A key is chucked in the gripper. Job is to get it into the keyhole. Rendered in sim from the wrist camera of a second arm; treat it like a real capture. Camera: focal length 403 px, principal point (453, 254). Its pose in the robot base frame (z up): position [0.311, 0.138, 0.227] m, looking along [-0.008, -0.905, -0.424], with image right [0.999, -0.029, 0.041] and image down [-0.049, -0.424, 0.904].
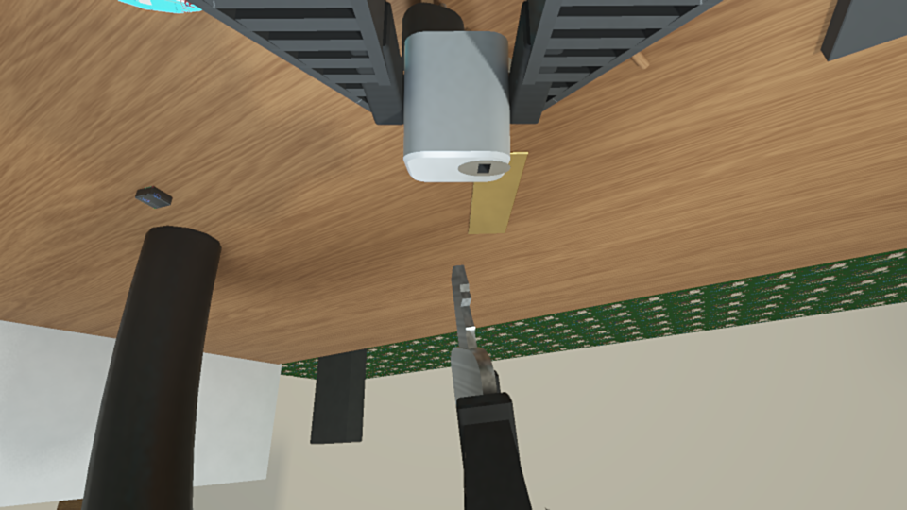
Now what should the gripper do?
Tilt the key's back end 6.8 deg left, pivoting on its tip. Turn it 19.7 deg counterclockwise, as seen from its back end. Move the key 6.2 mm right and 3.3 mm toward the camera. Then slide it straight in.
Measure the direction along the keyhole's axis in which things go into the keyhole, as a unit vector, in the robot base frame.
[0.05, 0.34, -0.94]
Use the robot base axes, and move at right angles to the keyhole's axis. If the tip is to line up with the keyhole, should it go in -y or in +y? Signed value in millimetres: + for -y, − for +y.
-3.2
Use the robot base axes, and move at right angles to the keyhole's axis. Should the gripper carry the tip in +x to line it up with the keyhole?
Yes
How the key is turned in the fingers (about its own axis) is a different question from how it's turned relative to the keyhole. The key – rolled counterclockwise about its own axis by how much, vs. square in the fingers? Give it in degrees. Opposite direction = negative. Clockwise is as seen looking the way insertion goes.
-19.7
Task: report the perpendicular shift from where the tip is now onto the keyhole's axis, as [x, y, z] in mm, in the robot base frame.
[6.1, 3.2, 1.4]
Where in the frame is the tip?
(458, 265)
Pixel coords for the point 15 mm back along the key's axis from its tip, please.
(465, 328)
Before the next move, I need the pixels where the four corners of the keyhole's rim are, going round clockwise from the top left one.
(478, 163), (491, 163), (488, 172), (477, 173)
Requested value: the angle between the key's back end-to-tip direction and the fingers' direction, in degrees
0.0 deg
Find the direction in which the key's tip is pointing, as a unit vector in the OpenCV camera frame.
[-0.12, -0.99, 0.11]
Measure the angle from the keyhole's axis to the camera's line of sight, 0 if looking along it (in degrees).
72.7 deg
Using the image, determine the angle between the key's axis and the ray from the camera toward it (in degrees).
85.5 deg
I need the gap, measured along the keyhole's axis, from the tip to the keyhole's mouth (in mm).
22.7 mm
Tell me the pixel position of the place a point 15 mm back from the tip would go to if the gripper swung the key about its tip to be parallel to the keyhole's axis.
(458, 329)
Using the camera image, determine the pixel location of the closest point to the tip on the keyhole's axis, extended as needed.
(484, 264)
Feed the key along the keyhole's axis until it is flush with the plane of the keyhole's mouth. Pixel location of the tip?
(458, 173)
